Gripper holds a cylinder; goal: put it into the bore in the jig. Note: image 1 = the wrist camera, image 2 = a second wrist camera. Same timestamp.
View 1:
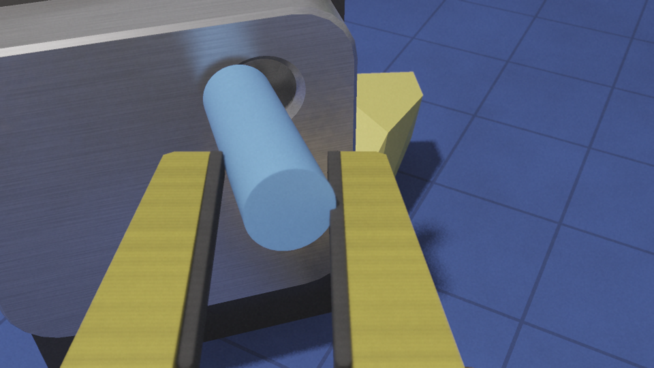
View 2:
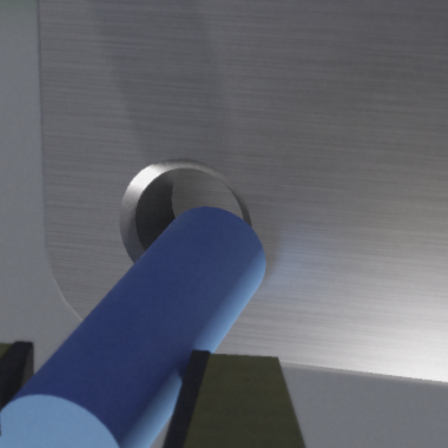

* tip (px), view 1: (238, 98)
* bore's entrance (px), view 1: (261, 95)
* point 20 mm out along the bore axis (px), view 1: (286, 161)
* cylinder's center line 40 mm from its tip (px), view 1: (290, 210)
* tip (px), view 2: (214, 255)
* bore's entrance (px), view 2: (184, 227)
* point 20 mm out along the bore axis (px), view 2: (115, 272)
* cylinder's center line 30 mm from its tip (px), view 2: (106, 393)
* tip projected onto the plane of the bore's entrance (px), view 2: (222, 249)
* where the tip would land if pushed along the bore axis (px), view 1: (235, 89)

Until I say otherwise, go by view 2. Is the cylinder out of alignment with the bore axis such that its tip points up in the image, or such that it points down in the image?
up

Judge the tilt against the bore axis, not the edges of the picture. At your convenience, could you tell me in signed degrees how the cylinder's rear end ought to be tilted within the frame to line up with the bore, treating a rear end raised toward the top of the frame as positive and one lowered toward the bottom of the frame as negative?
+11°

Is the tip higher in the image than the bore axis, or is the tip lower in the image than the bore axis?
lower

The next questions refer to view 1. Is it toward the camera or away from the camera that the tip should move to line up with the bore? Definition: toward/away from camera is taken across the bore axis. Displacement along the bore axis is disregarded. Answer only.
away

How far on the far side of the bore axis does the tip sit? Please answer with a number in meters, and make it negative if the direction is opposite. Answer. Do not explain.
-0.0031
